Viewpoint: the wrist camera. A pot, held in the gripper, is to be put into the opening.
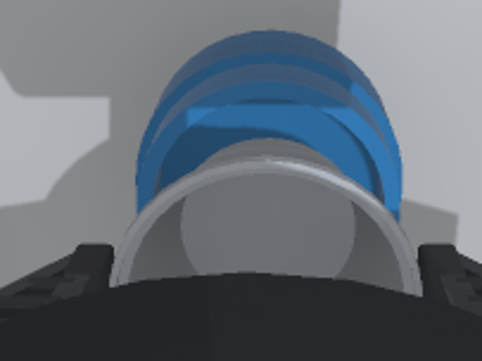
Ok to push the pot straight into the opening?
Yes. It's lined up and straight, so slide it straight in.
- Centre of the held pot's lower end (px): (268, 227)
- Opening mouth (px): (268, 212)
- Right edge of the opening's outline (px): (384, 215)
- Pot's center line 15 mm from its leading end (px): (267, 264)
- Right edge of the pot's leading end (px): (360, 229)
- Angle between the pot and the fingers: 0.0°
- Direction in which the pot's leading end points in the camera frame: [0.00, -0.45, 0.89]
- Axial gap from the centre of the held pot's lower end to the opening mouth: 6.7 mm
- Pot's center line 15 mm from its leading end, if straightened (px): (267, 264)
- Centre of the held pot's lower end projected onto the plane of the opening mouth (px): (268, 212)
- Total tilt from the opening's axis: 0.0°
